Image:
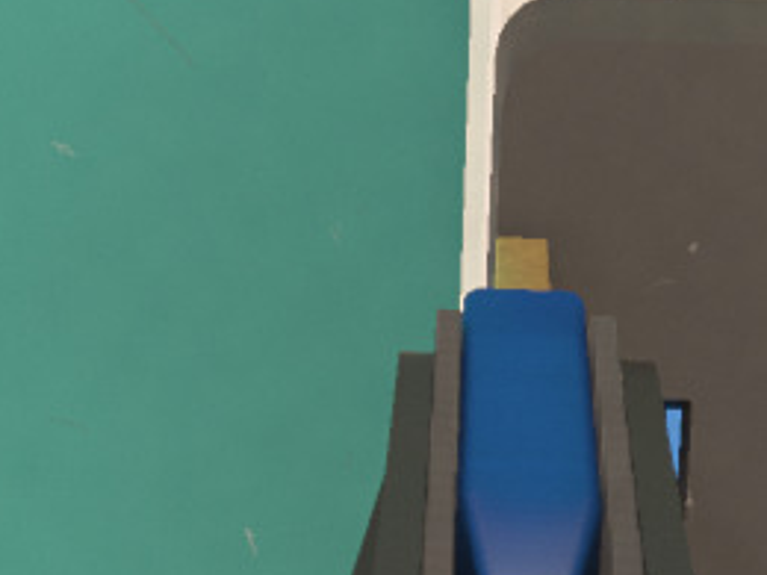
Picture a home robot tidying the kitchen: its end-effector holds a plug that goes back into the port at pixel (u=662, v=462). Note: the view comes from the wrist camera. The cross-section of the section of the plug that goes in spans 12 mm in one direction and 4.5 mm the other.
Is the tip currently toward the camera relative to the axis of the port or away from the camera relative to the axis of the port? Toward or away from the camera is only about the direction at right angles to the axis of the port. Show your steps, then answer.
Tip at (519, 298), port at (662, 462)
Gap along the axis ≈ 0.7 mm
Pushed straight in, it lands at (518, 294)
Its miss has a component of 190.8 px toward the camera
Scale that way ≈ 10.35 px/mm
Offset = 190.8 / 10.35 = 18.4 mm
=> Toward
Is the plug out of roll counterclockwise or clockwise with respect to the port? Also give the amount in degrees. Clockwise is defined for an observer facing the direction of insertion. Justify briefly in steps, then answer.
Across its tip, its midline runs from (493, 296) to (544, 299)
Matched to the port, that would run from (493, 296) to (544, 299)
So it's rolled about 0°
=> 0 degrees
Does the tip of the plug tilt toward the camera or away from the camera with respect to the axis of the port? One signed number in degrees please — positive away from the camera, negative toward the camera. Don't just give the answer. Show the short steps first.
If it were straight, the plug would be seen about 24° from end-on
It's seen about 29° from end-on
Its tail end leans 29 - 24 = 5° away from the camera, so its tip points toward the camera
=> -5
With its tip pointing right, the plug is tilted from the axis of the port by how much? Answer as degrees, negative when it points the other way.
3
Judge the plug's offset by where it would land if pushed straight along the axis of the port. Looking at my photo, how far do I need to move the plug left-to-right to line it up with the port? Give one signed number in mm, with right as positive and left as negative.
+9.9 mm
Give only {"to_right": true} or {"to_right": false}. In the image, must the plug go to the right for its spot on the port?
{"to_right": true}
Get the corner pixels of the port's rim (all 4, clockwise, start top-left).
(639, 398), (692, 400), (685, 525), (632, 524)
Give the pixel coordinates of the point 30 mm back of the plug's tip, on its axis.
(523, 498)
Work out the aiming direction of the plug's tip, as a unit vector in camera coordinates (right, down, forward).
[0.03, -0.27, 0.96]
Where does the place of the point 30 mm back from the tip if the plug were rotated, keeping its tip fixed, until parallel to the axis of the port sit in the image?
(538, 464)
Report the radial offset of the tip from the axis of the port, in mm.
20.9 mm
